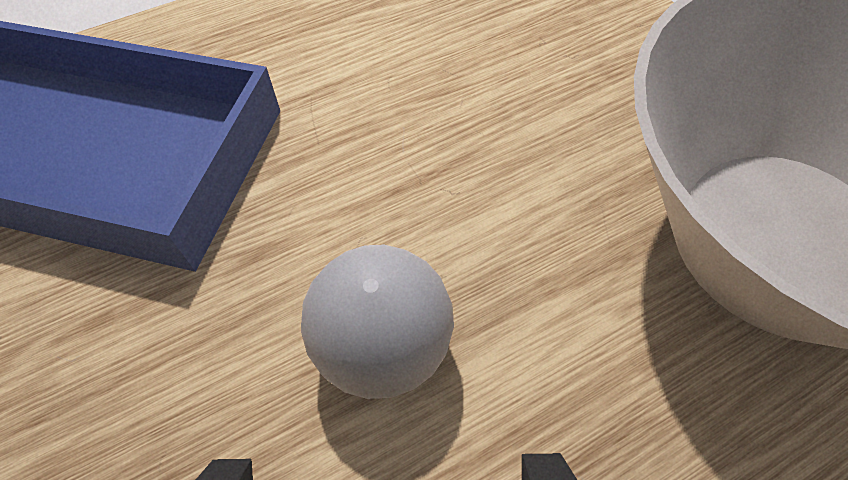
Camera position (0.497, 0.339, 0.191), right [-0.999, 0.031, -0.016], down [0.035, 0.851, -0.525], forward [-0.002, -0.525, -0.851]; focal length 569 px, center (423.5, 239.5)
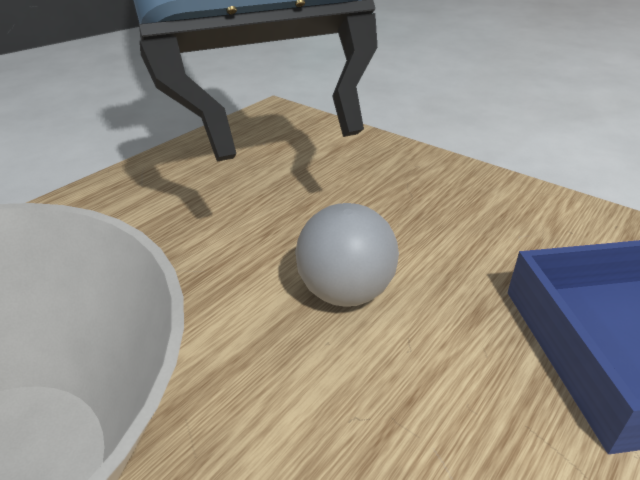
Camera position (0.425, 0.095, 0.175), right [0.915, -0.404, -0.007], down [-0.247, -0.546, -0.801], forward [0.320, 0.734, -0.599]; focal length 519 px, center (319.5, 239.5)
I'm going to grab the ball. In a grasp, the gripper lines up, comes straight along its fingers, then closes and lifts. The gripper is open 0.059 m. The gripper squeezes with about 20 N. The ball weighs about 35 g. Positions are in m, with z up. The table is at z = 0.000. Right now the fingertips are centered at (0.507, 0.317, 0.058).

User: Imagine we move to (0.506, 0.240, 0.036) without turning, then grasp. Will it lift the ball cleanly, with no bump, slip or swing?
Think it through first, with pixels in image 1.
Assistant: Open fingertips: (303, 234) and (485, 230)
Their height above the table: 0.036 m
Way in: clear.
The fingers overlap it by 0.016 m from their tips.
They meet a corner or a slope.
That's too steep for friction to hold.
Answer: No
